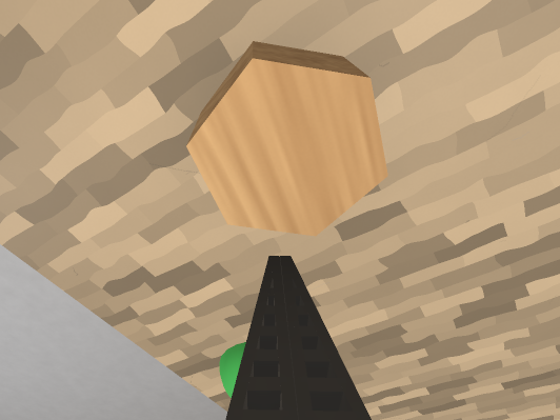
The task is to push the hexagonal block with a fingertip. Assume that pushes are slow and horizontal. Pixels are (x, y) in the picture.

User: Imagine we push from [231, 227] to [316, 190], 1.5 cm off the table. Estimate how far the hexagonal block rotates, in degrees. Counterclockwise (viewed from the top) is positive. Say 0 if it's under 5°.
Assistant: 23
